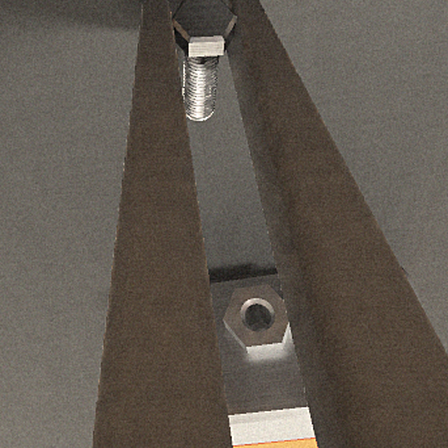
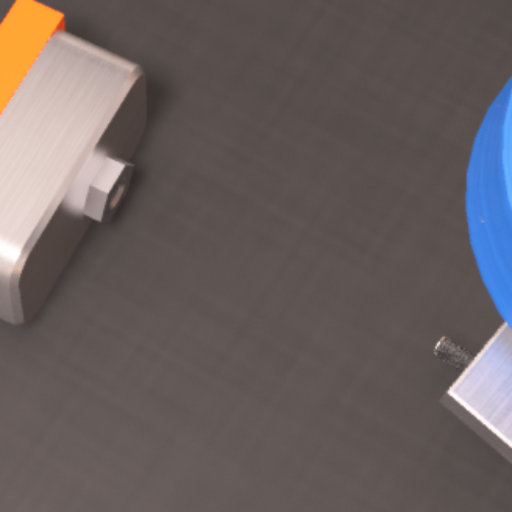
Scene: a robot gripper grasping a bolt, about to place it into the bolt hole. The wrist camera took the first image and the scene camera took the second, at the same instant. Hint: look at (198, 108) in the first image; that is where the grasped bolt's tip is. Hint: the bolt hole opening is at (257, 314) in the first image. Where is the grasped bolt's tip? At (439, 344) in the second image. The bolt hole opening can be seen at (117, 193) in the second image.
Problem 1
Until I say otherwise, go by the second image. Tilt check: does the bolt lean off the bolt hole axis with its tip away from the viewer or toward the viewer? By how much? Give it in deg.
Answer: 6 deg away

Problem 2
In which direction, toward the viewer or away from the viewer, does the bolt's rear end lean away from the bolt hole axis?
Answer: toward
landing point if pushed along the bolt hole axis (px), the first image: (243, 295)
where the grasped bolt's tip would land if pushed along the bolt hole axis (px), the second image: (122, 196)

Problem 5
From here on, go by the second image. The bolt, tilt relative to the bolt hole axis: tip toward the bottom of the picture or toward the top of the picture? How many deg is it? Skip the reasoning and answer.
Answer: 7 deg up

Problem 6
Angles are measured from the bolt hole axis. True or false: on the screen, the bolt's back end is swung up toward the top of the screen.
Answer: False
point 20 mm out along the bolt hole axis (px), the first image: (250, 279)
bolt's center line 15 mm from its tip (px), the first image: (201, 48)

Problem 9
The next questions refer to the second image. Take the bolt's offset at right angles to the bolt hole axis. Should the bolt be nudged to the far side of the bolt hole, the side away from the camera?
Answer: No

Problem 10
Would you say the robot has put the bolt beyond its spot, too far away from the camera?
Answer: Yes
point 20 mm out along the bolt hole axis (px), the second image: (199, 232)

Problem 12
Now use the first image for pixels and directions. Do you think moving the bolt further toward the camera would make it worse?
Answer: No

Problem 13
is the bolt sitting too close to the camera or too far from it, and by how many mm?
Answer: too far from the camera, 5 mm
